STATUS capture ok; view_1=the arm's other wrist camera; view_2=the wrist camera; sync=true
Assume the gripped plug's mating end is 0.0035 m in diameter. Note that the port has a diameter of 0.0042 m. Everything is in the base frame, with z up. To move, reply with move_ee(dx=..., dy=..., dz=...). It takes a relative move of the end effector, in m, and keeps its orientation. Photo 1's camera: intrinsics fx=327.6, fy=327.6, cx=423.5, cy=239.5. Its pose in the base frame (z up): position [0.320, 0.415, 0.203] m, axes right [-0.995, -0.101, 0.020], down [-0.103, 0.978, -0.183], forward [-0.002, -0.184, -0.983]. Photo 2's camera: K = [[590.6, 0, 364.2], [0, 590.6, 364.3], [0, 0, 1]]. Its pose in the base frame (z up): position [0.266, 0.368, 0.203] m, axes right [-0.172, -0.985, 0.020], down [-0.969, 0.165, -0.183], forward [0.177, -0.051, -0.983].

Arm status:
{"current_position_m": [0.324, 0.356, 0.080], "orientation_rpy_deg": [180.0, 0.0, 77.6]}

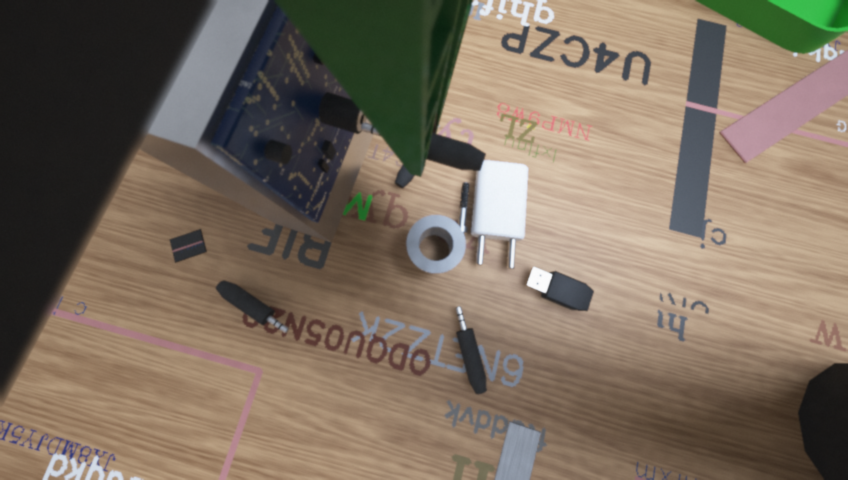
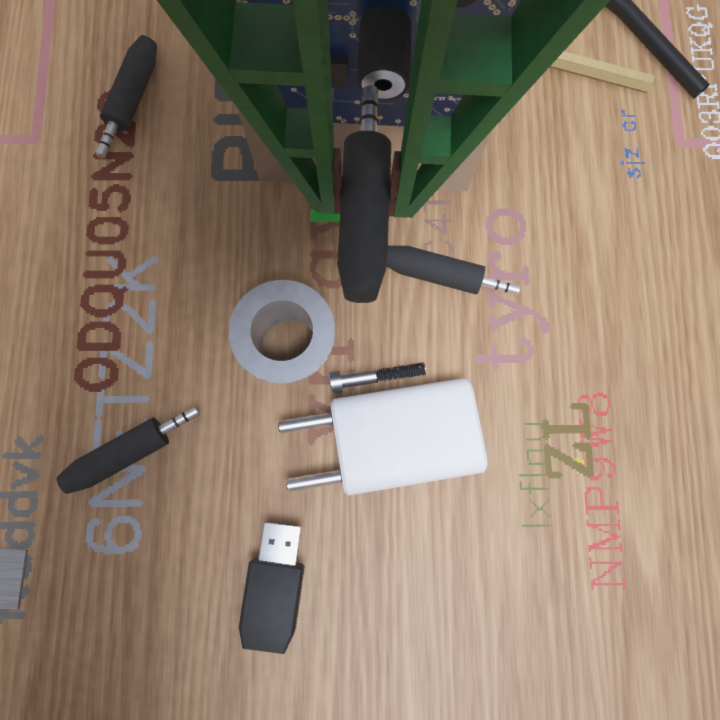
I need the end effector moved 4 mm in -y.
move_ee(dx=0.000, dy=-0.004, dz=0.000)
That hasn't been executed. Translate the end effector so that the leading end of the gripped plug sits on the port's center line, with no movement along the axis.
move_ee(dx=-0.001, dy=-0.003, dz=0.000)
